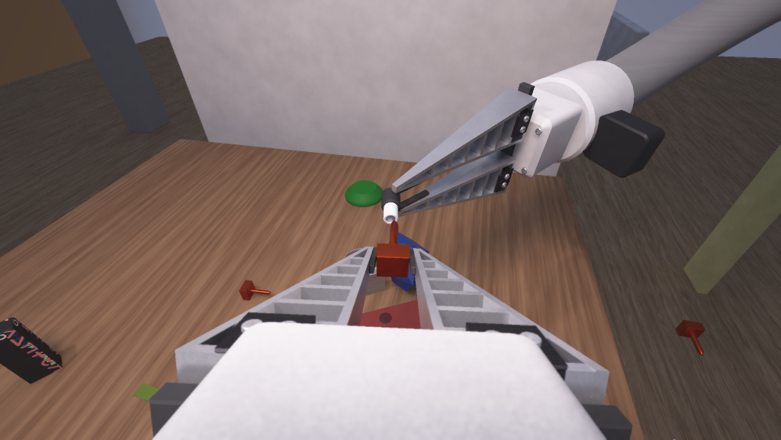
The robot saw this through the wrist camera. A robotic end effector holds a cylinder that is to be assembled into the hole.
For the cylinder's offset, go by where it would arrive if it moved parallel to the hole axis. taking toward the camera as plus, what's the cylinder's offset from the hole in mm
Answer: -1.8 mm
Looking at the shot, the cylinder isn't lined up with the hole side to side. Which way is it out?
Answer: Right
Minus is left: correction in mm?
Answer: -2.1 mm
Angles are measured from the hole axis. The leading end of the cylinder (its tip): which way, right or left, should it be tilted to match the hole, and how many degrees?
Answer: Left, 2°
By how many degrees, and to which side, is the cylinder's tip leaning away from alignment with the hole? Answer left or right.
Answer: 2 degrees, right
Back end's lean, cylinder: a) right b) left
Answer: b
